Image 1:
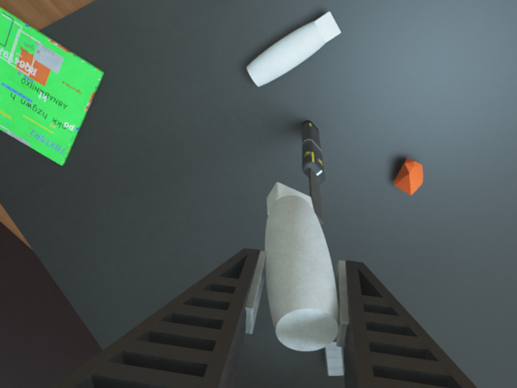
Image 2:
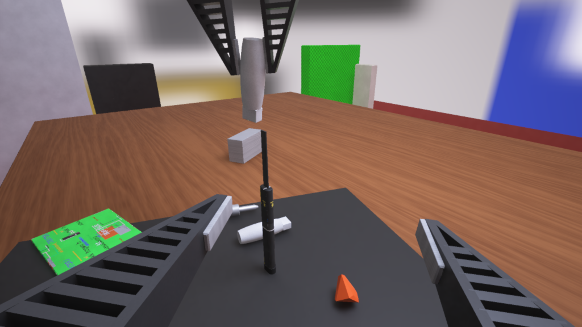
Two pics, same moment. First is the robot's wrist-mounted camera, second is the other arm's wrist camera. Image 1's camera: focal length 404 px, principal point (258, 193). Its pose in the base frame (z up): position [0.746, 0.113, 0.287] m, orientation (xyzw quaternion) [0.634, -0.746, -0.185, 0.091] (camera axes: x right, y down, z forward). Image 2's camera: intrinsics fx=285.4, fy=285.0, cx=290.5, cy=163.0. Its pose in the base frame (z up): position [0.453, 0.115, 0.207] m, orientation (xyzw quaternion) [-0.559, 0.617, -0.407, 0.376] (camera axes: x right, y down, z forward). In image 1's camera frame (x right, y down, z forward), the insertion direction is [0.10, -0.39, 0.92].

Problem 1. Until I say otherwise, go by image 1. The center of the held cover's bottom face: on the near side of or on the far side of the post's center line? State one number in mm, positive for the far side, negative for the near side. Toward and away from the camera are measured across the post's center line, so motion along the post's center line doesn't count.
-11

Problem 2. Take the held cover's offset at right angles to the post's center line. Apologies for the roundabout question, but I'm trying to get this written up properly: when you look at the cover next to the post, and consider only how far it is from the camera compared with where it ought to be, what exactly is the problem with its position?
It's too close to the camera

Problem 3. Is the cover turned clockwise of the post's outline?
No.

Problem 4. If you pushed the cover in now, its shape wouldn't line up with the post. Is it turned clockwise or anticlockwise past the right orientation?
It's turned anticlockwise past it.

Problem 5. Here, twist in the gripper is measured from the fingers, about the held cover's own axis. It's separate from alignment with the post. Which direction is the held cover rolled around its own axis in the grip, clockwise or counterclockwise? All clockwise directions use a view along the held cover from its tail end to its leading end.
clockwise

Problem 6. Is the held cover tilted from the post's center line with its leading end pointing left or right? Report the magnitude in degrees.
left, 6°

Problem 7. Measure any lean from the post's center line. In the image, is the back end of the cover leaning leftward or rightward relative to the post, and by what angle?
Rightward, 6°

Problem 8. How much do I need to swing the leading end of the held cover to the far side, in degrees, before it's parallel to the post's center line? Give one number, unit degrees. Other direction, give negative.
7

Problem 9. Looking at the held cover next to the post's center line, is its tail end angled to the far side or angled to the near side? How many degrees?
far side, 7°
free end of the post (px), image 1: (317, 217)
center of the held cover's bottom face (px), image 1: (288, 197)
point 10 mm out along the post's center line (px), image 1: (318, 229)
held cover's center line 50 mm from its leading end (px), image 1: (302, 294)
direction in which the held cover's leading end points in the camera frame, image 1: [-0.01, -0.50, 0.86]
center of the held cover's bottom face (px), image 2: (252, 119)
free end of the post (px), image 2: (263, 130)
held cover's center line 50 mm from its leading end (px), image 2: (253, 56)
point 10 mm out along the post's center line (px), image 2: (262, 118)
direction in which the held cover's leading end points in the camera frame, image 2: [-0.08, 0.86, 0.50]
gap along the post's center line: 7 mm
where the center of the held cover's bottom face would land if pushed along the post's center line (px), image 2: (252, 126)
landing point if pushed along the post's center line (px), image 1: (289, 191)

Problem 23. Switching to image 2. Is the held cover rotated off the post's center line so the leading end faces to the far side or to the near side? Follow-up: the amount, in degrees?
far side, 8°
